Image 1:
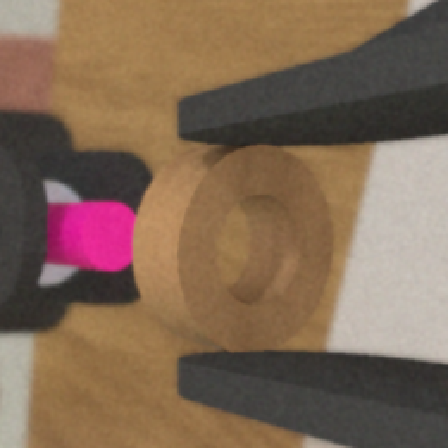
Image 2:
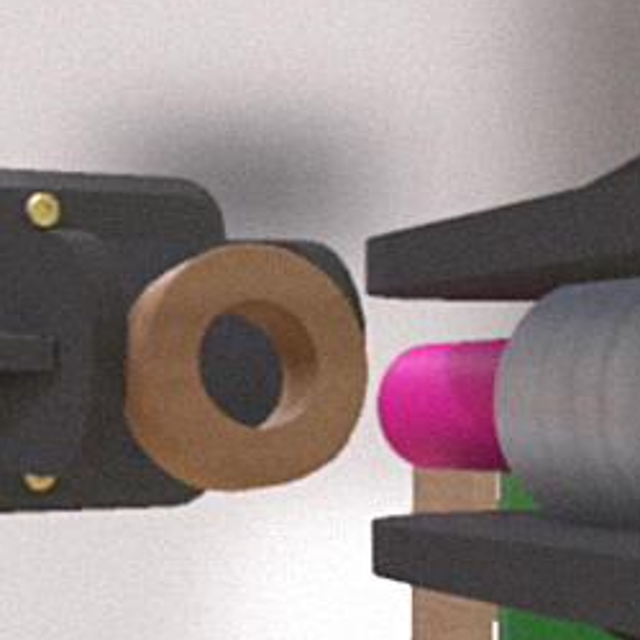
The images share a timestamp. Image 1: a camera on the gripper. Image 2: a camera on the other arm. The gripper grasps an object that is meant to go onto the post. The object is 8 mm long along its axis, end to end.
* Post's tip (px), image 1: (111, 236)
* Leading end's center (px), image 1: (210, 243)
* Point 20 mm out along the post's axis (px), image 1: (196, 240)
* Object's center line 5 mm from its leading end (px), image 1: (241, 247)
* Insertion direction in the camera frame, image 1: [-0.43, 0.01, 0.90]
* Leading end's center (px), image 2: (258, 363)
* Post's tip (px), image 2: (430, 406)
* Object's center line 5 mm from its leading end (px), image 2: (237, 370)
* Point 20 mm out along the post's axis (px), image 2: (303, 407)
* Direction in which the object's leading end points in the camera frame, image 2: [0.32, -0.17, -0.93]
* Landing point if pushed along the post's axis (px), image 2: (430, 352)
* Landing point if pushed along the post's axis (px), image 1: (85, 236)
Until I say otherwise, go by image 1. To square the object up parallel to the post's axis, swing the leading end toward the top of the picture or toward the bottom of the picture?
Down
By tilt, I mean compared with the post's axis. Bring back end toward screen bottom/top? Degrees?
Toward screen top, 3°
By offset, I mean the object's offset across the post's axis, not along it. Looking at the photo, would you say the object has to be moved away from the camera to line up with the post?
Yes
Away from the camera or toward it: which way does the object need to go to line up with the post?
away
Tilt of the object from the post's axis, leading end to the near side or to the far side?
Near side
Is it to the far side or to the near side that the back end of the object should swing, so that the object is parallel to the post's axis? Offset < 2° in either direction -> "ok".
Near side
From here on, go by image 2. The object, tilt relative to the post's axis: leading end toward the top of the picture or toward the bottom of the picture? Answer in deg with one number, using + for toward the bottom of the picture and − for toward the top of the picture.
-6
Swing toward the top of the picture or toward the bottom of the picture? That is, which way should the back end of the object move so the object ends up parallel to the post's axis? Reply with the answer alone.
Up
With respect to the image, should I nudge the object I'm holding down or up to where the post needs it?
down
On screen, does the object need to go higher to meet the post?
No
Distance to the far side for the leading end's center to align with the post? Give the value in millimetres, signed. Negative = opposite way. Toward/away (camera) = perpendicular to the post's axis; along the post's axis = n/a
0
